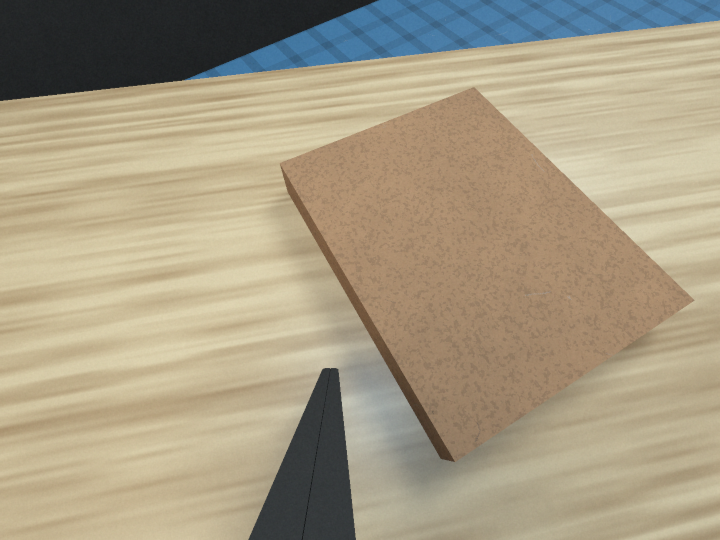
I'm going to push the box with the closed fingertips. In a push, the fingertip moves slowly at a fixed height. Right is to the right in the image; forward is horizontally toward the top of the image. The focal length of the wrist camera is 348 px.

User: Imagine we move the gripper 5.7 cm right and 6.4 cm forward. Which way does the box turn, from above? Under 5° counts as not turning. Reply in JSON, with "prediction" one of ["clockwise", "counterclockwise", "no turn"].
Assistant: {"prediction": "no turn"}

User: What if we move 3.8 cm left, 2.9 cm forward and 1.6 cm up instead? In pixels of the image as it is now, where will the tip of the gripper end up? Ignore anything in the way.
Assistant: (229, 286)

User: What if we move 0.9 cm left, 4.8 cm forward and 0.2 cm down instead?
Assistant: (315, 261)

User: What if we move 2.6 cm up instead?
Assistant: (325, 357)
